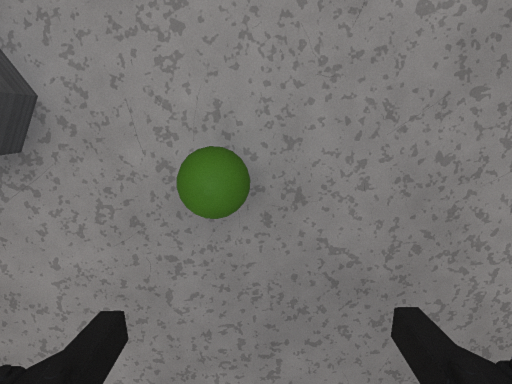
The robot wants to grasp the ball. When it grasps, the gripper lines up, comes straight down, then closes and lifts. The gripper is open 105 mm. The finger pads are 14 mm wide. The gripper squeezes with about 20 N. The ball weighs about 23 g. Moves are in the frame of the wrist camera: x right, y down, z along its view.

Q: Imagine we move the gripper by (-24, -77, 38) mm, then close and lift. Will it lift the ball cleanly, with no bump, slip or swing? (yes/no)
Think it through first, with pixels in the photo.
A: Open fingertips: (116, 147) and (312, 144)
Their height above the table: 28 mm
Way in: clear.
The fingers overlap it by 7 mm from their tips.
They meet a corner or a slope.
That's too steep for friction to hold.
Answer: no
